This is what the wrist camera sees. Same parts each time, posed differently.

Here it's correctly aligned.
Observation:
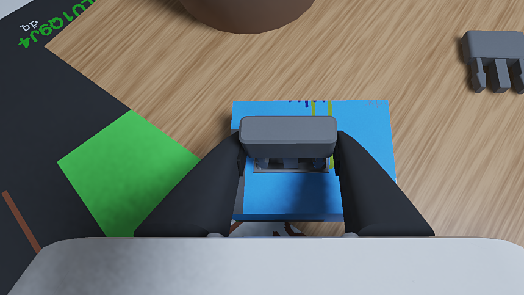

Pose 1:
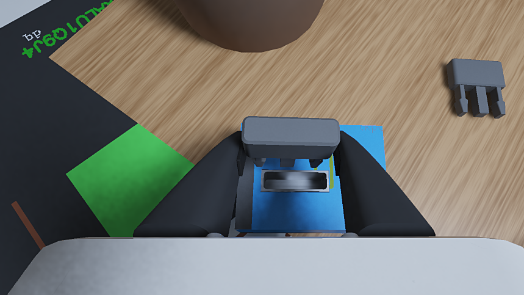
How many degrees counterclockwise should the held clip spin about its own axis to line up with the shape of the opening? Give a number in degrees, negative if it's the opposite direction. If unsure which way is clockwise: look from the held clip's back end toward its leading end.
0
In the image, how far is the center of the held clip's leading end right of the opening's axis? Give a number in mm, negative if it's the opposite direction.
-5.0
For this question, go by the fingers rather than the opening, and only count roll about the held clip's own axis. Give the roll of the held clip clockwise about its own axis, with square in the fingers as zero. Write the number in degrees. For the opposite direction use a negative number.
0
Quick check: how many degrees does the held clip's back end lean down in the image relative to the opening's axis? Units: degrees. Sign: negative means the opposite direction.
0
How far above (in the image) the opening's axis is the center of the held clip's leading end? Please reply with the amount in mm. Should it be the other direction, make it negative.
+6.2
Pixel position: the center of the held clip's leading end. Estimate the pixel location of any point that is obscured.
[286, 159]
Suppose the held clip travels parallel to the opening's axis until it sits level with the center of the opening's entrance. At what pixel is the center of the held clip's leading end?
[285, 168]
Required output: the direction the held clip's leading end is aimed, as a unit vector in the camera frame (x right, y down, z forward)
[-0.08, 0.33, 0.94]

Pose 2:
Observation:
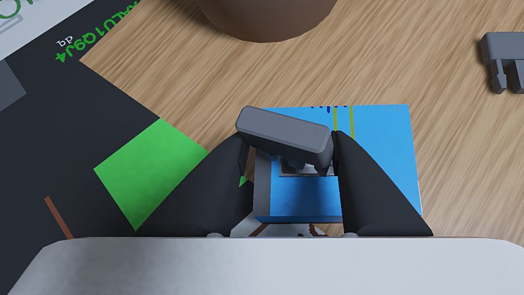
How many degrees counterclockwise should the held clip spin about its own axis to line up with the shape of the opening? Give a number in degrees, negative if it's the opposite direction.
+20
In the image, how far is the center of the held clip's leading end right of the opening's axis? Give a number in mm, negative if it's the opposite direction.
-7.2
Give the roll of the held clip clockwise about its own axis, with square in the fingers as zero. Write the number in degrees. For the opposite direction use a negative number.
+20
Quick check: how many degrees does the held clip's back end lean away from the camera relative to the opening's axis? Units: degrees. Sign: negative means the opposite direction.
+2
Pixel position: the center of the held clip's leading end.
[299, 160]
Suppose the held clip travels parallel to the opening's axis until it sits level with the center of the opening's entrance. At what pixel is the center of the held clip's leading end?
[300, 165]
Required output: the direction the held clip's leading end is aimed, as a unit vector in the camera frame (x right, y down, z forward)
[0.17, 0.37, 0.91]
